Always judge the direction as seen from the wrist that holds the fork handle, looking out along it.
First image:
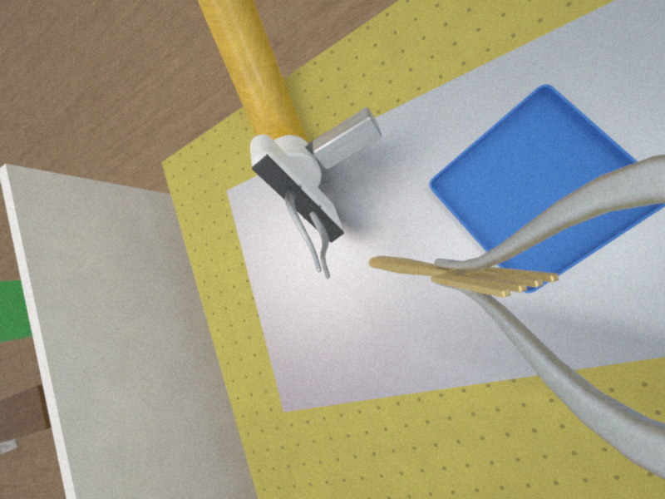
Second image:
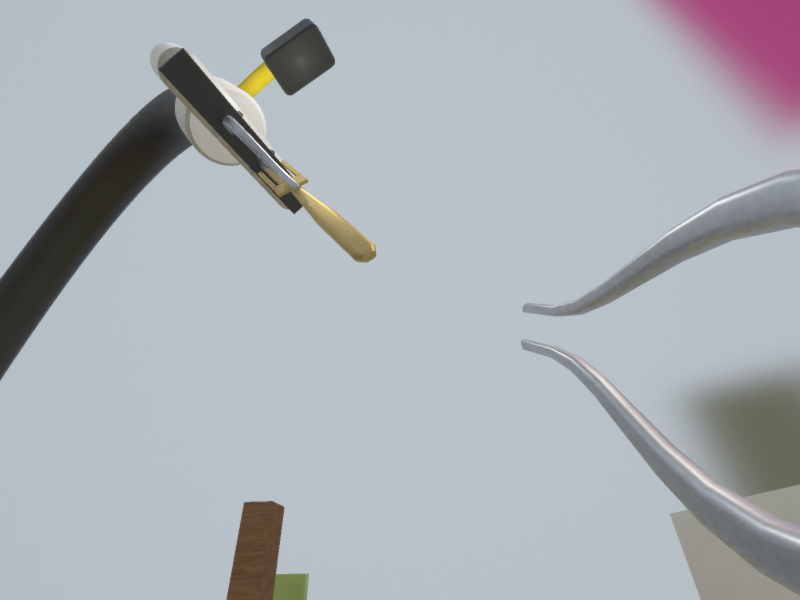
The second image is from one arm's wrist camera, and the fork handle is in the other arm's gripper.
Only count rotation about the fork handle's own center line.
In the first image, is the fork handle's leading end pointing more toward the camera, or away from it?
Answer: Away
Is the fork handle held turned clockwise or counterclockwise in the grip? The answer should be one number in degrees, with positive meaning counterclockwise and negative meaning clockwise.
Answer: 15.2
